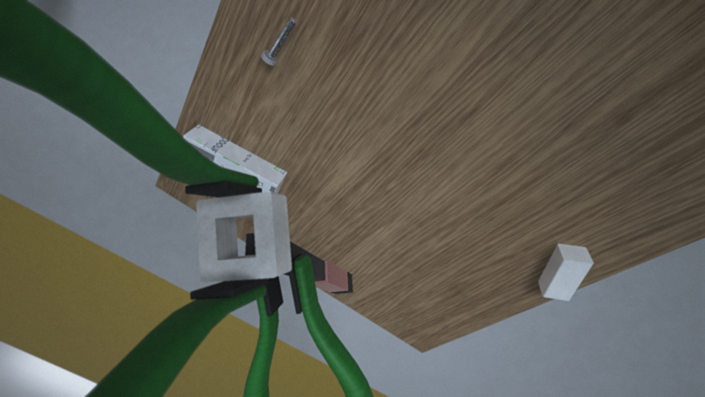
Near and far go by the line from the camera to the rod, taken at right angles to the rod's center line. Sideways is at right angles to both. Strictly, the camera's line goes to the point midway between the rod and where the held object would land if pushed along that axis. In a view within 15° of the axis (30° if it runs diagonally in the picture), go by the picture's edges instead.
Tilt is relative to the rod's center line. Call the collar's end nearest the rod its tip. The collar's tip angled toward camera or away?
away

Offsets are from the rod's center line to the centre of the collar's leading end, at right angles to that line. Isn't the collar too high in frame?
Yes

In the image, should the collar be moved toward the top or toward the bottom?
Bottom

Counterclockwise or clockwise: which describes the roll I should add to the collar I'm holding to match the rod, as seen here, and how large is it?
Counterclockwise, 2°.

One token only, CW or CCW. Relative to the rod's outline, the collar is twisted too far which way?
CW

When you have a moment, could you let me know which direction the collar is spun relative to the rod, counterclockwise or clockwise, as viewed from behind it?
Clockwise

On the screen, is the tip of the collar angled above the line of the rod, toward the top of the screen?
Yes

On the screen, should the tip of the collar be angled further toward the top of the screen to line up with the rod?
No
